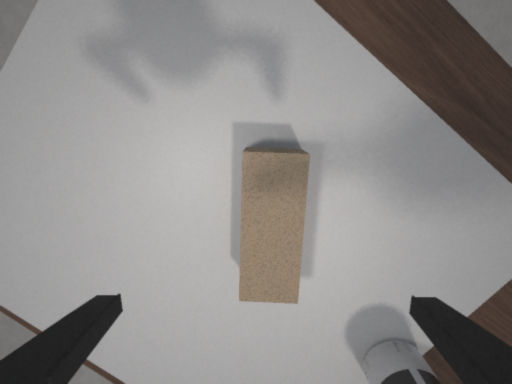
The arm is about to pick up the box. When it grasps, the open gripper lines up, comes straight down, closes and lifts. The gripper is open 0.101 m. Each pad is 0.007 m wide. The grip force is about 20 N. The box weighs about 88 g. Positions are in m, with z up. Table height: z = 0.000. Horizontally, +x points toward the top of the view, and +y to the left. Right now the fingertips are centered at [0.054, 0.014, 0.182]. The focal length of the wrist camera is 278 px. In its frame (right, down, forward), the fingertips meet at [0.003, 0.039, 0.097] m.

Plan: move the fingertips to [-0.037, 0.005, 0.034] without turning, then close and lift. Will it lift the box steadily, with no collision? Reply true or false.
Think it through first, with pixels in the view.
Open fingertips: [219, 289] and [326, 290]
Their height above the table: 0.034 m
Way in: clear.
The fingers overlap it by 0.016 m from their tips.
Width at the pads: 0.051 m
Once gripped, the pads press on it head-on.
Weight: about 88 g
Center of mass: [271, 222], 0.065 m horizontally from the middle of where it's gripped
The pads can hold that.
Answer: true
